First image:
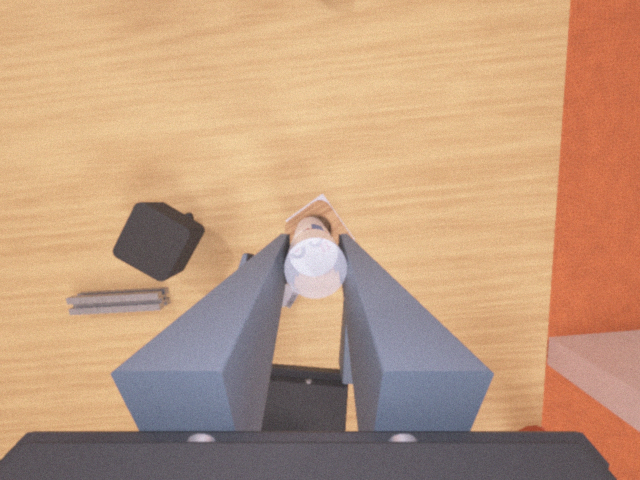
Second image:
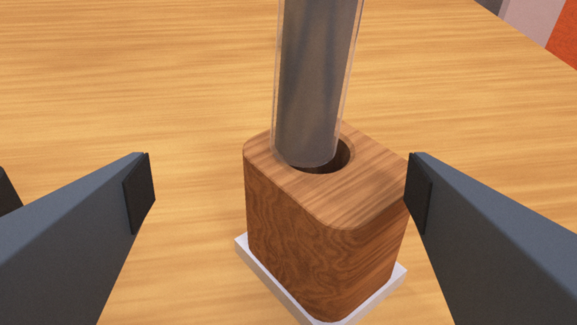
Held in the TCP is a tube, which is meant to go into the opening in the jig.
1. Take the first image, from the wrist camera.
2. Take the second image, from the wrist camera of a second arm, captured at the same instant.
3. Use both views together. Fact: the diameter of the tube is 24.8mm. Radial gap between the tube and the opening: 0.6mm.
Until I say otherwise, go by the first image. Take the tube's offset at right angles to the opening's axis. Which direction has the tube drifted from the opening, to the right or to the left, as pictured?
It has drifted to the left.

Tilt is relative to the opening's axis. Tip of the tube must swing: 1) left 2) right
2
